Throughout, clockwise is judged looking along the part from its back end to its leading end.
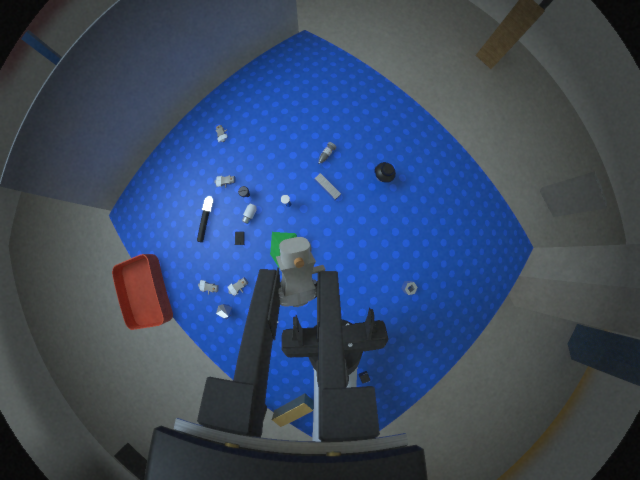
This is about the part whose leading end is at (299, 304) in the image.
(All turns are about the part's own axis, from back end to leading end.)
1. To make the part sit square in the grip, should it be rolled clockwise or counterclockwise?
clockwise

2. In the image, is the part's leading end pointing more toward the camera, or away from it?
away
